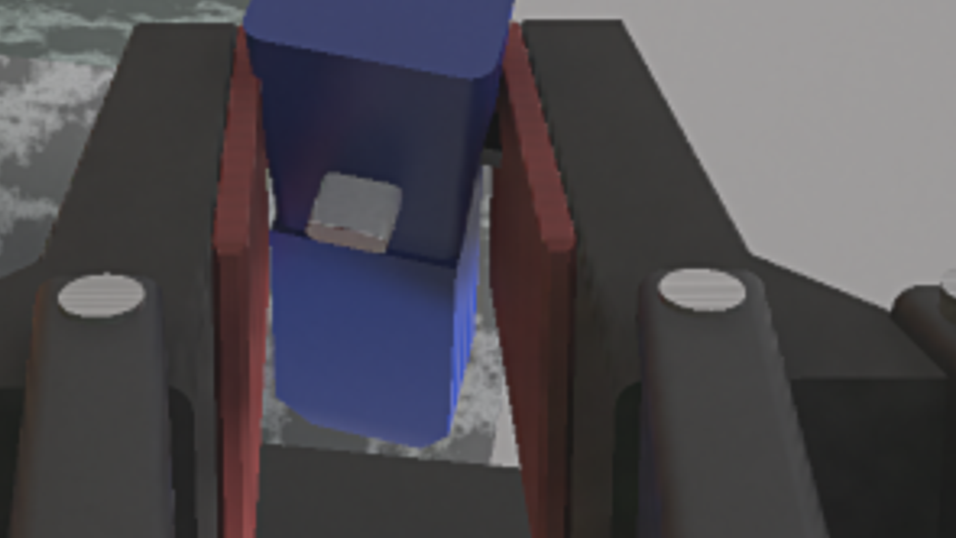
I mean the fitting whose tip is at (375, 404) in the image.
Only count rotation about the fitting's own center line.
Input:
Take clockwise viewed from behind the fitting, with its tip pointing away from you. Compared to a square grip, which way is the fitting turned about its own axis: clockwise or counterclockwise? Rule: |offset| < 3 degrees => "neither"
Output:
Clockwise

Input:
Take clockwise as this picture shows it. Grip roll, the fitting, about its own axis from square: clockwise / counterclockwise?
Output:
Clockwise

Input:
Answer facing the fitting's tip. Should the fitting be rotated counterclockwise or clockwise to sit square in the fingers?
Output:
Clockwise
